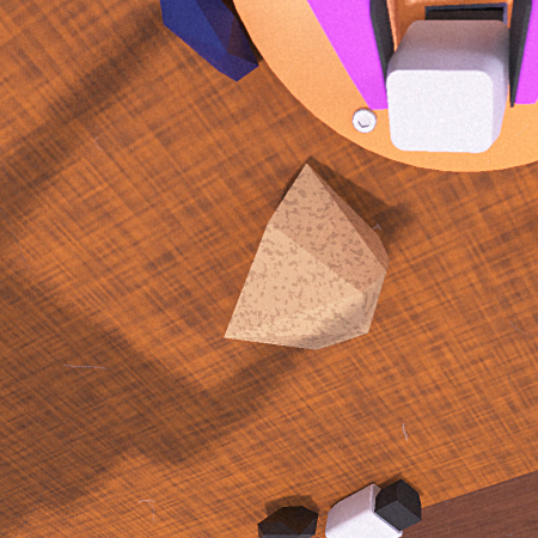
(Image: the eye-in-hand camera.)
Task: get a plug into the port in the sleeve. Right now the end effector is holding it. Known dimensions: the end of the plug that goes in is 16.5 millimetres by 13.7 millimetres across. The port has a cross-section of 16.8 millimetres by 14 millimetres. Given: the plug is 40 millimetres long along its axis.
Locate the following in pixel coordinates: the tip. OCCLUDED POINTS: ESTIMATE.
(466, 42)

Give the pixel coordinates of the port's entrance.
(466, 41)

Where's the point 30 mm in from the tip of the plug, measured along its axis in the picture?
(447, 92)

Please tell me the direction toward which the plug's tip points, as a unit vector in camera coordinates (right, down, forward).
[0.17, -0.66, 0.74]

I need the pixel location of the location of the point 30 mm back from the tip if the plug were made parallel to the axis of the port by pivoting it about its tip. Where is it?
(469, 86)

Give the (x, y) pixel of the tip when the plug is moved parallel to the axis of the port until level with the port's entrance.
(465, 40)

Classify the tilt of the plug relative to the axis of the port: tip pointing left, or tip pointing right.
Right

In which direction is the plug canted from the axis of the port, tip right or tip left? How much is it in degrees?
Right, 8.5°

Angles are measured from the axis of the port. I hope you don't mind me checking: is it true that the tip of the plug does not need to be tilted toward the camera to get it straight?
Yes
